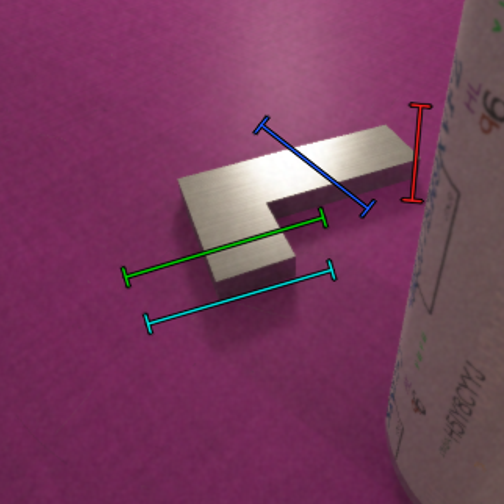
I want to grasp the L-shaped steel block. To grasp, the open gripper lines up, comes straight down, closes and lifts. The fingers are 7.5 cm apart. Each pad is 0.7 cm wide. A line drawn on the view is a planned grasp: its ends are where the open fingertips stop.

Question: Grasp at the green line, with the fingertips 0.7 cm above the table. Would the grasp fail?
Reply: No.
